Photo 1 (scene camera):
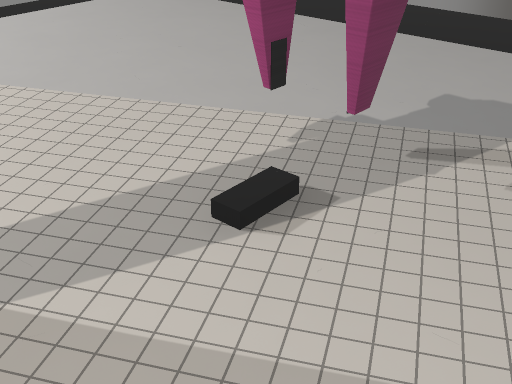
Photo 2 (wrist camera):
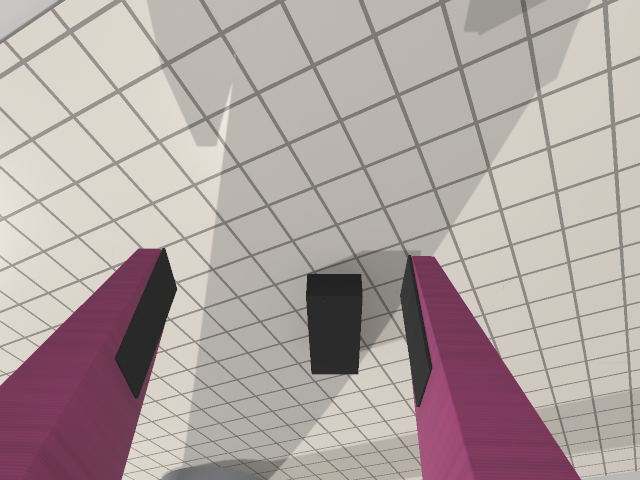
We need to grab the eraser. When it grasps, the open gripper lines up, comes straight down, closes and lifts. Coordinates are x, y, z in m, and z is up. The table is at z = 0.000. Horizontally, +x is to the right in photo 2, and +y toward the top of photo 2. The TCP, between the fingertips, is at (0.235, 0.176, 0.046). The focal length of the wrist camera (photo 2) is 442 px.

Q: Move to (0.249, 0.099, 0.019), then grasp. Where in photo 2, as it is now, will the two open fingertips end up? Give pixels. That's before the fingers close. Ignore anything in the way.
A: (259, 349) and (406, 353)

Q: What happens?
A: The fingers miss it, and close on air.
